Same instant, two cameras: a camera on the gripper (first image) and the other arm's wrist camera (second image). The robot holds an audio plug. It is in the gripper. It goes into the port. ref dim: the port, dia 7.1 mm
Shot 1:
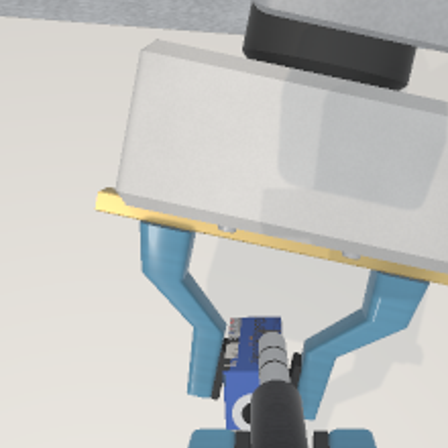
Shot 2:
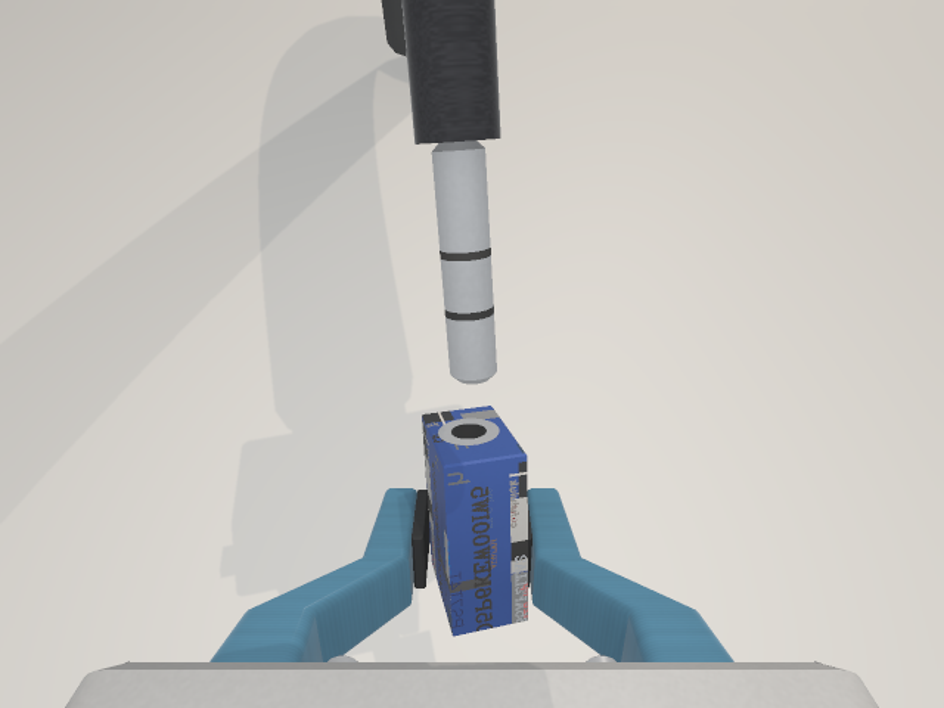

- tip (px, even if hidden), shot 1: [271, 343]
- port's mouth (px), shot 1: [254, 413]
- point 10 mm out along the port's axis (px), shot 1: [253, 433]
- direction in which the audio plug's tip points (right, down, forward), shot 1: [-0.02, -0.27, 0.96]
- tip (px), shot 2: [473, 377]
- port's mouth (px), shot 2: [468, 431]
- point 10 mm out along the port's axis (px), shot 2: [466, 384]
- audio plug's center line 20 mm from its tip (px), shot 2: [463, 227]
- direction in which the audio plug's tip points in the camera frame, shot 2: [0.06, 0.94, 0.35]
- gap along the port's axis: 23.2 mm
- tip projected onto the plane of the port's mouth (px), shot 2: [479, 525]
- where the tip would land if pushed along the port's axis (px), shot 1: [272, 305]
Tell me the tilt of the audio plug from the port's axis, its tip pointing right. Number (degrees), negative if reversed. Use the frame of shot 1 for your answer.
-2.0
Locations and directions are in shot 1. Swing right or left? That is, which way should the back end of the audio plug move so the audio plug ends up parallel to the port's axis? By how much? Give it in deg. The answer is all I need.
2.0° left
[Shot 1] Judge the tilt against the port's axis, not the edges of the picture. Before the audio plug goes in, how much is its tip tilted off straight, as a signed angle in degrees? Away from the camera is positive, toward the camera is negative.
+1.9°
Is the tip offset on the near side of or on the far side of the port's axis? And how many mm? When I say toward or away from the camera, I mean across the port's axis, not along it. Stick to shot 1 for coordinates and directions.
31.6 mm to the near side
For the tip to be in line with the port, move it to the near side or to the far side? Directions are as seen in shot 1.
far side
